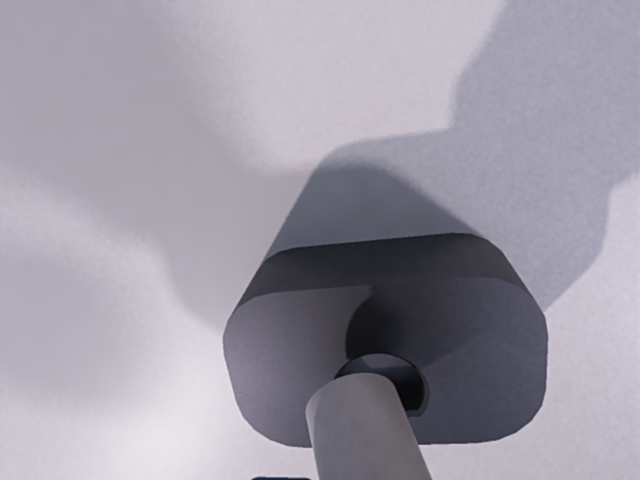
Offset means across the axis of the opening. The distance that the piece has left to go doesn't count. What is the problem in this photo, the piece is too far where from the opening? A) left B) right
A
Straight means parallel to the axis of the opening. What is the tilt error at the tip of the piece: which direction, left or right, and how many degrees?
Left, 18°
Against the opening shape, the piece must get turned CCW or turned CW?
CCW
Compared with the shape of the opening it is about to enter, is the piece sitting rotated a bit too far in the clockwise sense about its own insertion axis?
Yes
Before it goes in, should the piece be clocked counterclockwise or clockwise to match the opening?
counterclockwise
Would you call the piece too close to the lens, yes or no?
Yes
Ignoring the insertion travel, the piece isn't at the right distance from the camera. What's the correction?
Move it farther from the camera.
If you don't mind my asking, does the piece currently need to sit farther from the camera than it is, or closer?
farther
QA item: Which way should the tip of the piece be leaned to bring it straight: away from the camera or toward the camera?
The tip should be leaned 15° away from the camera.
